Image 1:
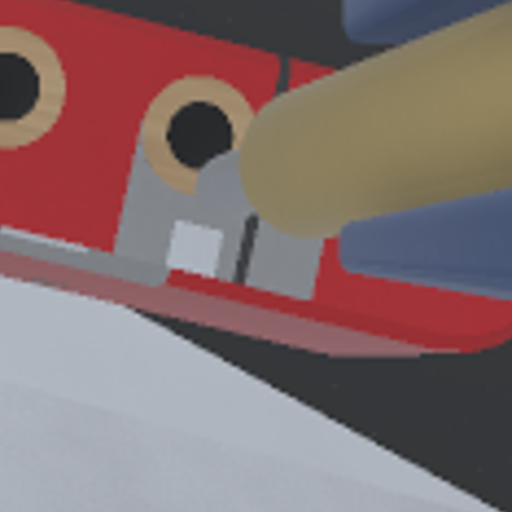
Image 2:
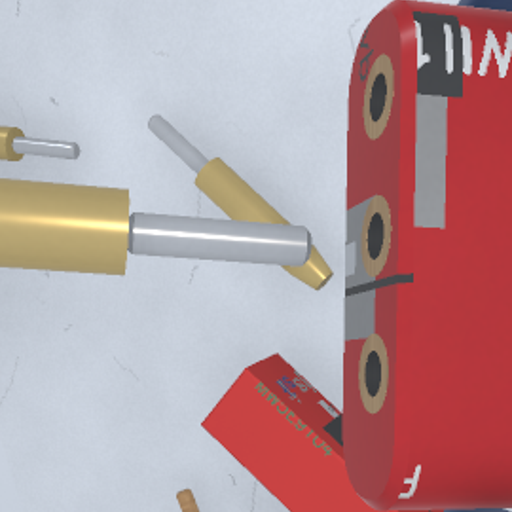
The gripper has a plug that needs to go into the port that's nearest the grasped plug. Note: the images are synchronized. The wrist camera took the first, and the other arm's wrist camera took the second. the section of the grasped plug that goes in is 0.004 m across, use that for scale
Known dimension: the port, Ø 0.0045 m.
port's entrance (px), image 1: (200, 136)
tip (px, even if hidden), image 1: (224, 187)
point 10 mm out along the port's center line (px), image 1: (247, 116)
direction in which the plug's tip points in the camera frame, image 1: [-0.08, -0.03, 1.00]
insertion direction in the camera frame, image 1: [-0.12, -0.01, 0.99]
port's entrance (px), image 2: (375, 236)
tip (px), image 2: (308, 246)
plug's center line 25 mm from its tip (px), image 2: (51, 226)
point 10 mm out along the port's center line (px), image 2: (275, 231)
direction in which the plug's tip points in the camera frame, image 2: [0.98, 0.04, 0.19]
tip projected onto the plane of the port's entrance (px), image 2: (361, 249)
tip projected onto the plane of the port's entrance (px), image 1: (198, 195)
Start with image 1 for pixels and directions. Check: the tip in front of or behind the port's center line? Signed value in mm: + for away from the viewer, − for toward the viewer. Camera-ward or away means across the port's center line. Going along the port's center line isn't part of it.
-1.4
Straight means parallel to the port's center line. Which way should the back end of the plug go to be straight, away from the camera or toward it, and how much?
Away from the camera, 2 degrees.
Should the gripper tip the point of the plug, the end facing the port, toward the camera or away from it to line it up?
Toward the camera
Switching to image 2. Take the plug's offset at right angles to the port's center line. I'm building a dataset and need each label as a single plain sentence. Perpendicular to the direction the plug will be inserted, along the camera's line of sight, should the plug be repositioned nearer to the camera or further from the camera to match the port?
It should be repositioned nearer to the camera.
